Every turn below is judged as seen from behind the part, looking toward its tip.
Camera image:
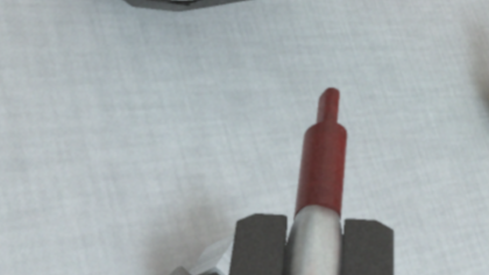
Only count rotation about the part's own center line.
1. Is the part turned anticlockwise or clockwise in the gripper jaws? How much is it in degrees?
Clockwise, 26°
